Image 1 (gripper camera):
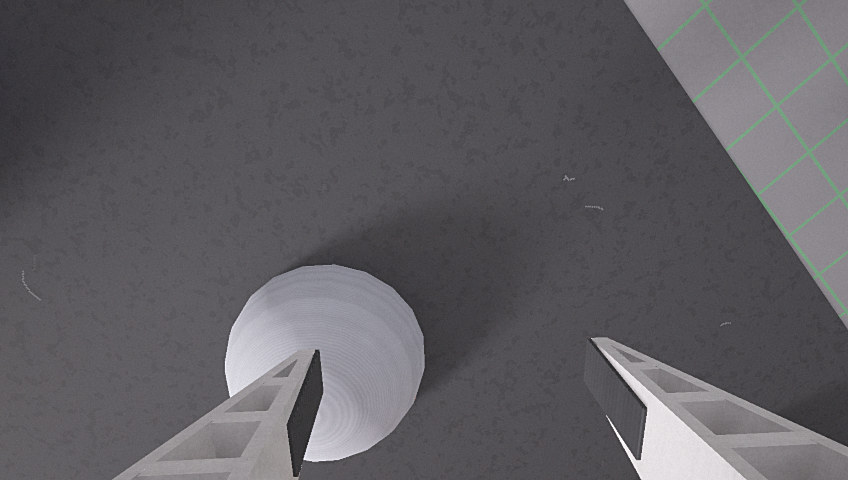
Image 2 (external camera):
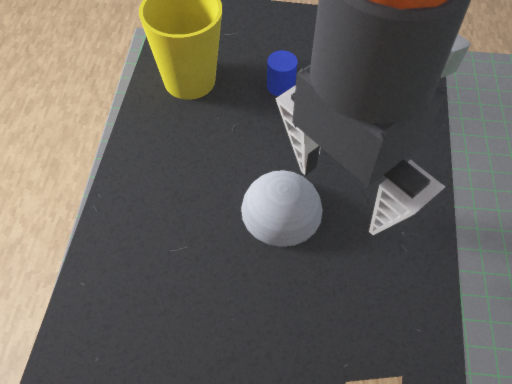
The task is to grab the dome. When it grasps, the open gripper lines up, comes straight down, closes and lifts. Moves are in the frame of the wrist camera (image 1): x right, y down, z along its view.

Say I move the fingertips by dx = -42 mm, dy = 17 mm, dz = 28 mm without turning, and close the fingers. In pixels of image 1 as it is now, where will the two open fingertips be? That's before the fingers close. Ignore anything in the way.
(208, 398) and (422, 389)

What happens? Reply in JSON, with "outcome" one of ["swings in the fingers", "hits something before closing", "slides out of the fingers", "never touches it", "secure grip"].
{"outcome": "slides out of the fingers"}

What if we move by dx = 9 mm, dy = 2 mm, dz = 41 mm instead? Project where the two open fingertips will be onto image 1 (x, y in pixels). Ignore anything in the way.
(374, 341) and (567, 333)

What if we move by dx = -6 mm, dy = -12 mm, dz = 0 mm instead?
(297, 322) and (561, 312)

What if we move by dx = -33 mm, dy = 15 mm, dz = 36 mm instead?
(249, 382) and (450, 373)

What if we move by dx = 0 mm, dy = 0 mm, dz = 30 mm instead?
(343, 343) and (552, 335)
